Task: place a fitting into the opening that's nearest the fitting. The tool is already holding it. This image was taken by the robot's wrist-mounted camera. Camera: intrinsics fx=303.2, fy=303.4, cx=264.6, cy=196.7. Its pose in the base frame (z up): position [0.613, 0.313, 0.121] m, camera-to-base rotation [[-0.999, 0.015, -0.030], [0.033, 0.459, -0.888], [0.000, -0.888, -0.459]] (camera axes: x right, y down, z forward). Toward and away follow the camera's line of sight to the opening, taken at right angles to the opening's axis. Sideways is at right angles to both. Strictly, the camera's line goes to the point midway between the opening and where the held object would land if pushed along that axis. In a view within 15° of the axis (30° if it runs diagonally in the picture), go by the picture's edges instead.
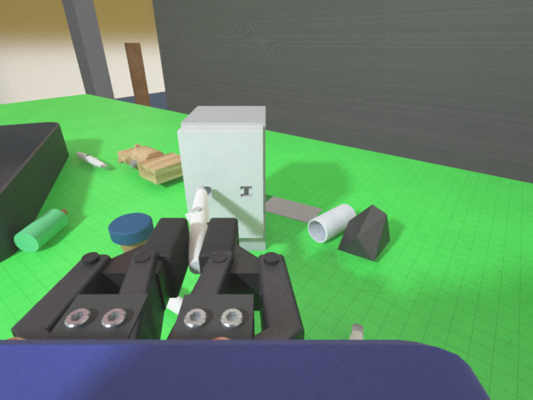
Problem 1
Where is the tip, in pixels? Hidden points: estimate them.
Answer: (202, 188)
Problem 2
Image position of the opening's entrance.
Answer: (207, 191)
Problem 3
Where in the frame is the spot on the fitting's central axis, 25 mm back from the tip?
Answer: (200, 212)
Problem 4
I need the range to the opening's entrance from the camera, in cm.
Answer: 16.6 cm
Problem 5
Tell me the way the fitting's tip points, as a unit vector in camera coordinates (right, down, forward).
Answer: [-0.16, -0.44, 0.89]
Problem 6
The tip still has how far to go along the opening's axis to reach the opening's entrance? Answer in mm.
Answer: 6 mm
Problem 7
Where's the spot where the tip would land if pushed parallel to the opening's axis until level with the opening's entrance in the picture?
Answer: (204, 183)
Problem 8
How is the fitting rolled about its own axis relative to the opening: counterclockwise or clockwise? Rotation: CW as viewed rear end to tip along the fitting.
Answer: counterclockwise
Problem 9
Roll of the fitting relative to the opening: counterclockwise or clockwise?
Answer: counterclockwise
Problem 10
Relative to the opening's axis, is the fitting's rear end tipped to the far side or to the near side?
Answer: near side
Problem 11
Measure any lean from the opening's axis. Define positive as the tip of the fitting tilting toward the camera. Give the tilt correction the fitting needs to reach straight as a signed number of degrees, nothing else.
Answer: 5
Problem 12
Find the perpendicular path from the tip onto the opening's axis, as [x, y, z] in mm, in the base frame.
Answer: [-1.5, 0.1, -4.7]
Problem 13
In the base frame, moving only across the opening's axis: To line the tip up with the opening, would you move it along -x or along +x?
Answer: -x
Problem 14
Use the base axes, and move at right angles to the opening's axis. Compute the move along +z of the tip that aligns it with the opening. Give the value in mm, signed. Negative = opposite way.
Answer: -5
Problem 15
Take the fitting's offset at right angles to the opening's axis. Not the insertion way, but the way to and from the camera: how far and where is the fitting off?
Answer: 4 mm too close to the camera
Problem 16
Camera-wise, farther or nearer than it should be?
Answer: Nearer
